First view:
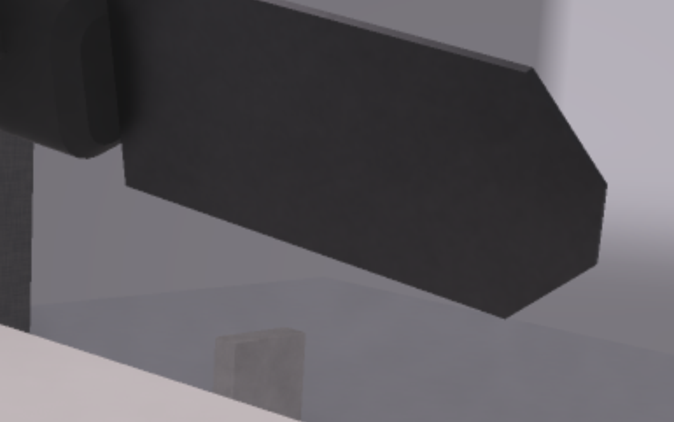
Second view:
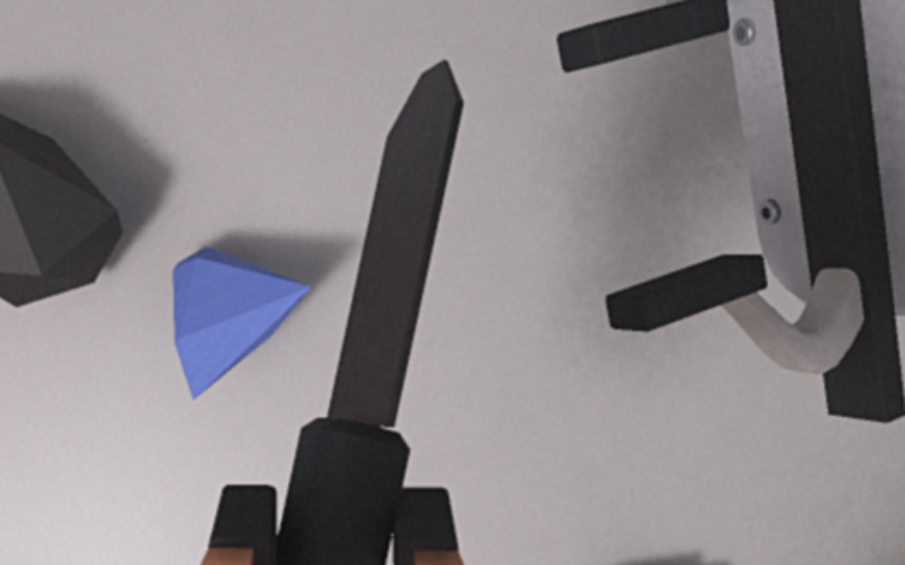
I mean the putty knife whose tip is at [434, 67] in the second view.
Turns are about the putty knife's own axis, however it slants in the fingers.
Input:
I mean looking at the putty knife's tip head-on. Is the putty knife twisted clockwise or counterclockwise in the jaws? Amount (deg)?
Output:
21° counterclockwise
